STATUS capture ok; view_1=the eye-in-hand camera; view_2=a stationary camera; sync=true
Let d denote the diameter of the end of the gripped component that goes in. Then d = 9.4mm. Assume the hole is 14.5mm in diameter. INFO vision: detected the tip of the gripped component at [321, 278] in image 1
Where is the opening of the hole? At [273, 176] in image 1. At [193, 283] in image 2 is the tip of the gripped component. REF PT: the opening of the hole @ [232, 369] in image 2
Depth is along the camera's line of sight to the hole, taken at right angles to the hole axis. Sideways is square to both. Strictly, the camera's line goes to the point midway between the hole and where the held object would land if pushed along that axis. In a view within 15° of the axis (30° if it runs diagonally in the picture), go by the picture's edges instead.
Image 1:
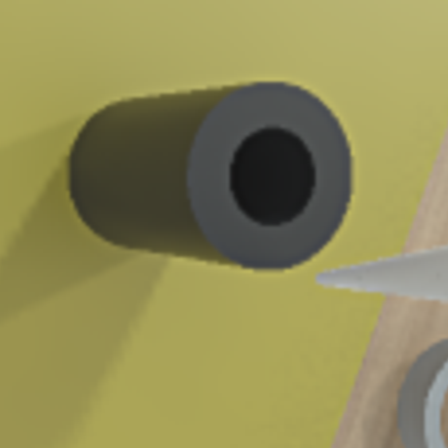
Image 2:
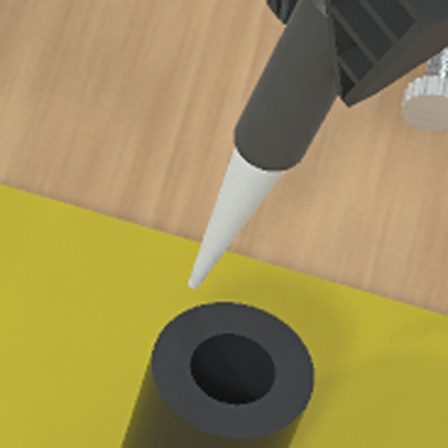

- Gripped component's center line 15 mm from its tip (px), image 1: [378, 276]
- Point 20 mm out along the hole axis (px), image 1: [351, 178]
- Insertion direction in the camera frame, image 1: [-0.39, -0.05, 0.92]
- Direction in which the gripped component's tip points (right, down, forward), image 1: [-0.35, 0.06, 0.94]
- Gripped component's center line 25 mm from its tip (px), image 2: [232, 211]
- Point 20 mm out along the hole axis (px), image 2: [257, 303]
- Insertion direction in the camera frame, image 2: [0.01, 0.49, 0.87]
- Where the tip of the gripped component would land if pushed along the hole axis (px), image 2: [188, 299]
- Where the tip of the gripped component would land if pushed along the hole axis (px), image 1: [304, 275]
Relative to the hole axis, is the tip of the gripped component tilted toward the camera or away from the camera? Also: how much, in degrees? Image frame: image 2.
5 degrees away
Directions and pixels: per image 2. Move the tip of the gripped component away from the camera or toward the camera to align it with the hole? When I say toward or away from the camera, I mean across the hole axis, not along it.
Toward
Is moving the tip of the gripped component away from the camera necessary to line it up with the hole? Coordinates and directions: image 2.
No
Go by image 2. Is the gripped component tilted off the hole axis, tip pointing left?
Yes
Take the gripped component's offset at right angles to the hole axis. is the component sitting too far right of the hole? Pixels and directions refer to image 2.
no
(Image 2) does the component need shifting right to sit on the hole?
yes
